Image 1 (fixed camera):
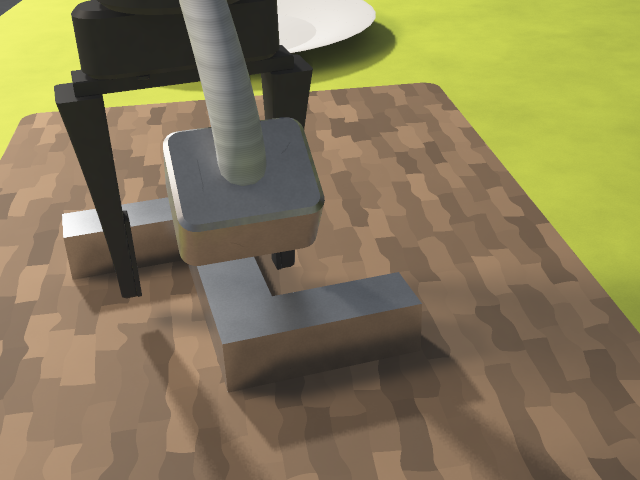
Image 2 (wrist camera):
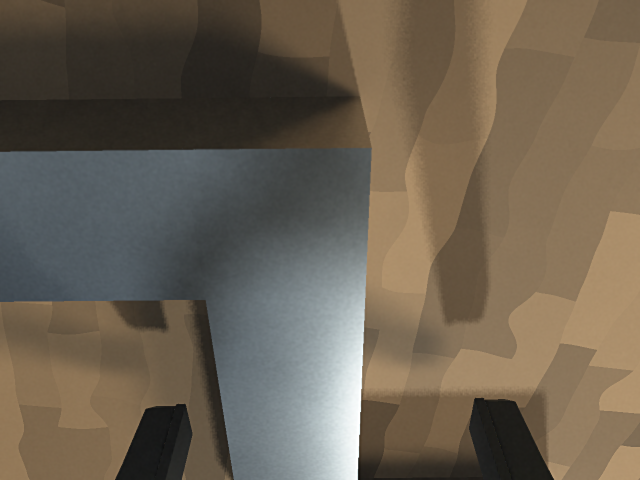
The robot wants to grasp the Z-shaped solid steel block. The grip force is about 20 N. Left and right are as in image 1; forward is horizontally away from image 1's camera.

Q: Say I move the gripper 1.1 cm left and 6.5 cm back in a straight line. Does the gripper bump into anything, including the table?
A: Yes
